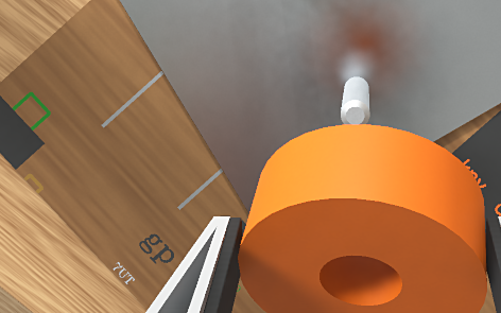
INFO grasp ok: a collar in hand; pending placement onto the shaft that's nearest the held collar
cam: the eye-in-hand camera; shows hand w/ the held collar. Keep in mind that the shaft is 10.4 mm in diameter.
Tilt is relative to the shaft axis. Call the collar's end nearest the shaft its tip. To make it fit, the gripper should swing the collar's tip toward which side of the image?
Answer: Left
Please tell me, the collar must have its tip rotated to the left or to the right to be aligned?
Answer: To the left.
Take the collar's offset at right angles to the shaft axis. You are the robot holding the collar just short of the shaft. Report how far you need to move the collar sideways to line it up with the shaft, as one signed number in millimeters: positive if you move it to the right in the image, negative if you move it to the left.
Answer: -4.4 mm
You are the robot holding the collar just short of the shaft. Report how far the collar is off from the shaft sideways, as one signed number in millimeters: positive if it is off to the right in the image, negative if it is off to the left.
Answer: +4.4 mm
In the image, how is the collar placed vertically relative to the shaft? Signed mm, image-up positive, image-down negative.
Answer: +2.9 mm
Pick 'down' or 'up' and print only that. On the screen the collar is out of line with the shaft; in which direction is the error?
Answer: up
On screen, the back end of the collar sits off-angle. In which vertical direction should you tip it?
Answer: Up
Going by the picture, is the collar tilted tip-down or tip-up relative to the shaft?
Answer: tip-up
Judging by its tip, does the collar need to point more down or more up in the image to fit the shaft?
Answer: down
